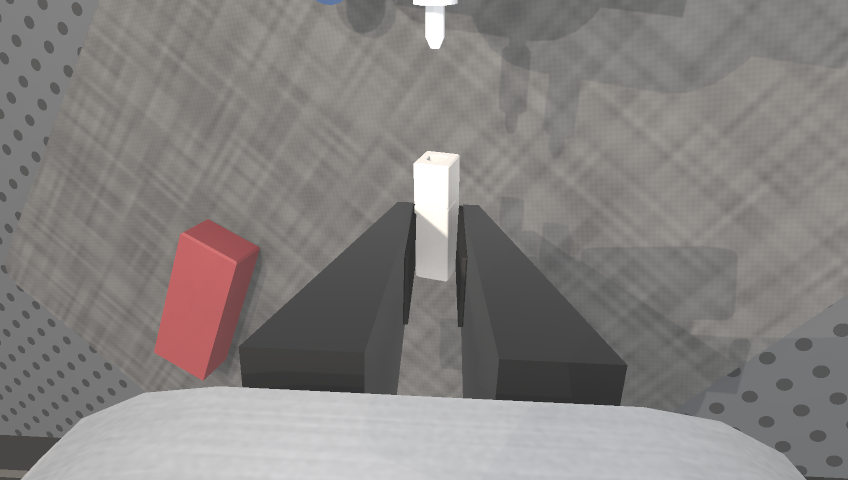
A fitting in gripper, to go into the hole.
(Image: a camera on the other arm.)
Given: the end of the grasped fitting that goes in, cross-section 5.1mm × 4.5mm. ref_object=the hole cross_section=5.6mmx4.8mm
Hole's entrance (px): (436, 158)
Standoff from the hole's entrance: 26.0 mm
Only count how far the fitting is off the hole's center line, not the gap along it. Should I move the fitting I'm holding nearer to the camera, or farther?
I should move it nearer.
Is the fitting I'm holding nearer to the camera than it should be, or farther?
It's farther than it should be.
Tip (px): (435, 48)
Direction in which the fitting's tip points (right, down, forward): [0.01, 0.88, 0.47]
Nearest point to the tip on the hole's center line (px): (436, 54)
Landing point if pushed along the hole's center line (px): (435, 147)
